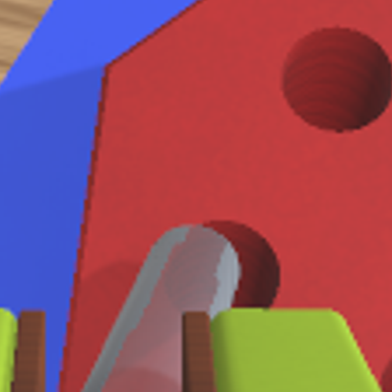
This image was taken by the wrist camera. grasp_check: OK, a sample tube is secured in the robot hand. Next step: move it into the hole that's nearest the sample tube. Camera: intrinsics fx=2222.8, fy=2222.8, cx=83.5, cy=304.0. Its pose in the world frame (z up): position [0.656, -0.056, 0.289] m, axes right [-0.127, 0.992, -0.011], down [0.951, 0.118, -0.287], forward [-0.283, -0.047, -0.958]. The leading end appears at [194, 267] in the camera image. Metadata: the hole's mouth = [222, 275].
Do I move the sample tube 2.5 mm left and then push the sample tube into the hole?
Not yet. That move goes the wrong way. Tilt the sample tube's tail end 3.8 degrees right and 34.6 degrees to the far side, pivoting on its leading end. Move the sample tube 2.5 mm right. Then slide it straight in.
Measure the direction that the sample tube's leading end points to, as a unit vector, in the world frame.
[-0.56, 0.08, -0.82]
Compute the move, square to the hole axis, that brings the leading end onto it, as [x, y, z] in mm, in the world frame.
[-0.3, 2.5, 0.0]
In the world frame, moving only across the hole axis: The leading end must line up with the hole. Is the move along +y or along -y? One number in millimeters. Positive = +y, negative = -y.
2.5
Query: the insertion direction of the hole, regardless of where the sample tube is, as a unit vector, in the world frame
[0.00, 0.00, -1.00]
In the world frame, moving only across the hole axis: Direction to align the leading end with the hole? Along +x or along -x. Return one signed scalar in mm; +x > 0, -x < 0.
-0.3
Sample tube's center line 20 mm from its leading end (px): [165, 337]
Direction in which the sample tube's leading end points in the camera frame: [0.16, -0.29, 0.94]
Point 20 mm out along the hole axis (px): [234, 199]
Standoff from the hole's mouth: 2.2 mm
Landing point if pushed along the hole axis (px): [193, 274]
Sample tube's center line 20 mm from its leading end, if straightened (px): [203, 189]
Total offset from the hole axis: 2.5 mm
